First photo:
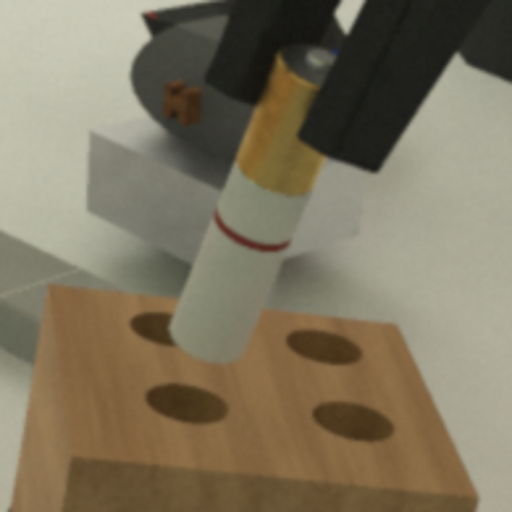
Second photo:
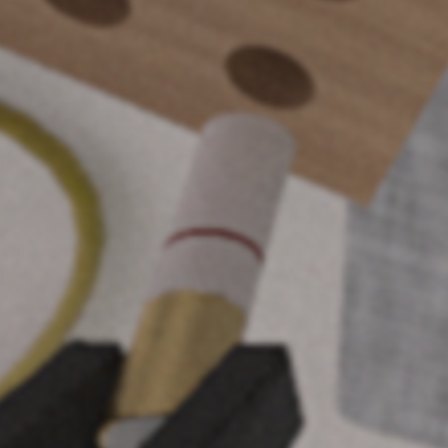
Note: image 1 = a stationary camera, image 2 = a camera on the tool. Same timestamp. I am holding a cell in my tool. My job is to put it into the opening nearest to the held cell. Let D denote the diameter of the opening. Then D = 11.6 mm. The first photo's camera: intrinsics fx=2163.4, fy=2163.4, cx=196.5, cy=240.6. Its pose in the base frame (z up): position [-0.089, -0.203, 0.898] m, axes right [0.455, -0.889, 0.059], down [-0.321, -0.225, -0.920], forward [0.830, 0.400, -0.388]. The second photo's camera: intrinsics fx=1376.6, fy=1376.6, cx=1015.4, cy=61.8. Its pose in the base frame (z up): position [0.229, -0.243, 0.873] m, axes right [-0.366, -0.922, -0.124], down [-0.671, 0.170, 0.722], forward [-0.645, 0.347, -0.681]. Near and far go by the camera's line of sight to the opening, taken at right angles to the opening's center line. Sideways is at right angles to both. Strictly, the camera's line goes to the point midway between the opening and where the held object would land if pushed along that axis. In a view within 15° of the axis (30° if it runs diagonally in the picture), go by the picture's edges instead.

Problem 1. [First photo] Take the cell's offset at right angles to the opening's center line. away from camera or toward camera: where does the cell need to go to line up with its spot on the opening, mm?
away from camera, 2.0 mm
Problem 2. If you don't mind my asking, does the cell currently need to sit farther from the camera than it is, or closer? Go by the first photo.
farther
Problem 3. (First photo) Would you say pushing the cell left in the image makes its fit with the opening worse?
No
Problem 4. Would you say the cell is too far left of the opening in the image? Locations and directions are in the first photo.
No
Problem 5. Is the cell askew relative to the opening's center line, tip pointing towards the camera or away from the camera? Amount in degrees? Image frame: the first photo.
Away, 11.0°
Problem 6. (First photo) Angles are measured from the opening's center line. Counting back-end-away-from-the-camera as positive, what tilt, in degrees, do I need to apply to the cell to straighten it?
11.0 degrees
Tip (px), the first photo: (206, 340)
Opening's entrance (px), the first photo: (187, 403)
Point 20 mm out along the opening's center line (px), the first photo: (213, 269)
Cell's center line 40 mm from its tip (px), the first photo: (307, 92)
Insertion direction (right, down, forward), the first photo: [-0.18, 0.91, 0.37]
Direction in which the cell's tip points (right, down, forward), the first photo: [-0.31, 0.79, 0.53]
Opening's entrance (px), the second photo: (270, 78)
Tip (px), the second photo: (248, 140)
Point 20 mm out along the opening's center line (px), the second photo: (193, 188)
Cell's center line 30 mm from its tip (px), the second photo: (190, 334)
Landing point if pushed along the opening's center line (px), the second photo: (287, 83)
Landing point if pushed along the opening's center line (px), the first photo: (192, 411)
